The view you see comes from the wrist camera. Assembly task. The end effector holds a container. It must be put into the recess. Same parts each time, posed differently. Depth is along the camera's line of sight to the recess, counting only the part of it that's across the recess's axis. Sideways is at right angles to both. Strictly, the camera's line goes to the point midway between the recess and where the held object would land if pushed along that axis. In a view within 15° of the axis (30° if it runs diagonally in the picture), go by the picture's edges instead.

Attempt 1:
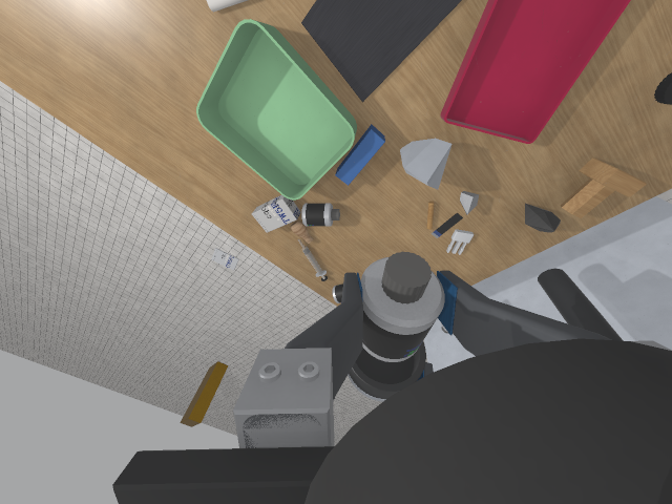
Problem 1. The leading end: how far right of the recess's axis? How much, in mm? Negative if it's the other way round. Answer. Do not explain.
-1.9
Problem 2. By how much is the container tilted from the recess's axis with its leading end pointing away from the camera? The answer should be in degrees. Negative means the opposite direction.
0
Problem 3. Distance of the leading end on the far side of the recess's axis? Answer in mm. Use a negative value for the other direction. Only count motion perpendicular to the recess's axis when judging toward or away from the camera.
-1.4

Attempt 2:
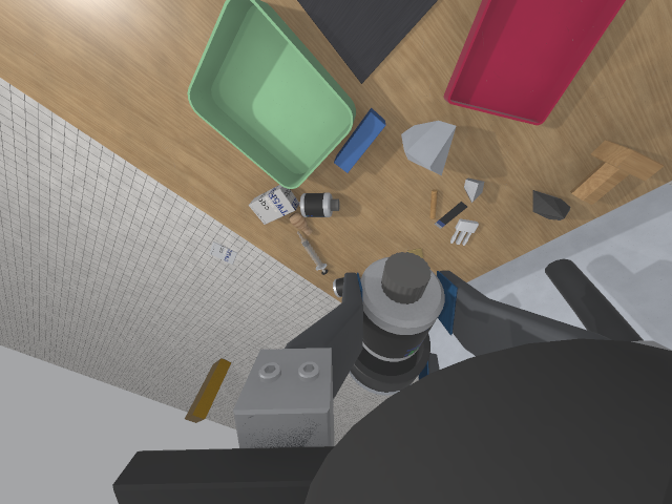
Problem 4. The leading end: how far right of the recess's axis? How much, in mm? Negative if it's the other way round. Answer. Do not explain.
0.0
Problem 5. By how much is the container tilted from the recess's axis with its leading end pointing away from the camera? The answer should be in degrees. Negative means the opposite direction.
0
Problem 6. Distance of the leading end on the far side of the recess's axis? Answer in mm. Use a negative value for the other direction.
0.0

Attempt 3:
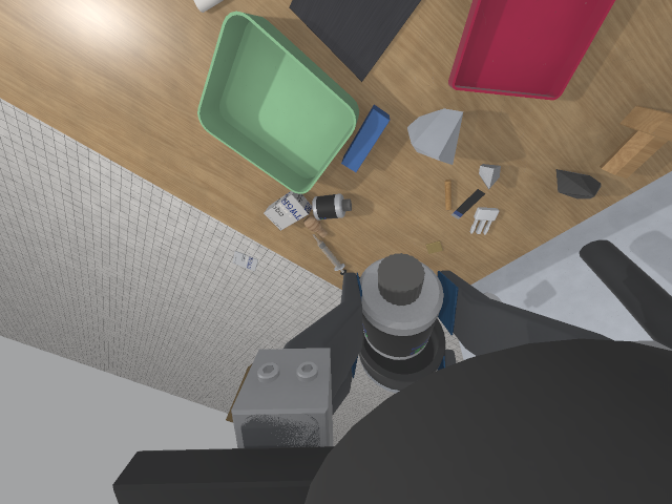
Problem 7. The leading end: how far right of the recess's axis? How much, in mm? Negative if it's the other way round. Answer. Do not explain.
-2.5
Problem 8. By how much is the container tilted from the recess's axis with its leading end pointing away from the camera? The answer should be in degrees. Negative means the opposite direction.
2
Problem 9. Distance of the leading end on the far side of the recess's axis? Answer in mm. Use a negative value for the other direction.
0.1

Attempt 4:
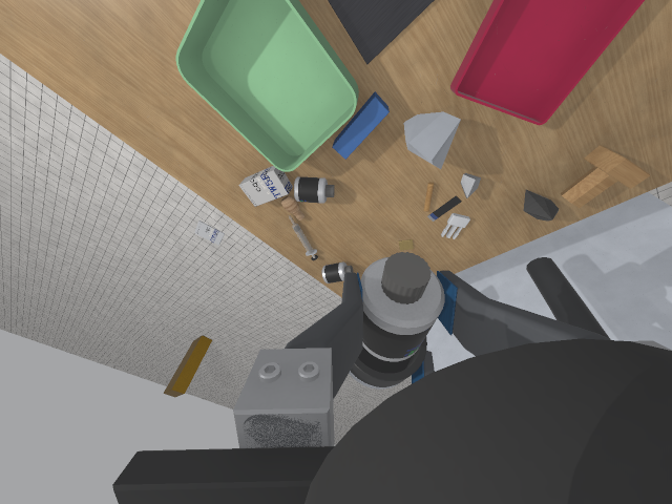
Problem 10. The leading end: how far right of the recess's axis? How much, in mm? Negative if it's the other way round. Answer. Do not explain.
0.1
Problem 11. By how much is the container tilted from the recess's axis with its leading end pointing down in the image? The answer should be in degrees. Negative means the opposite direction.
4
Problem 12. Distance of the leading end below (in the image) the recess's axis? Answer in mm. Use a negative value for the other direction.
1.0
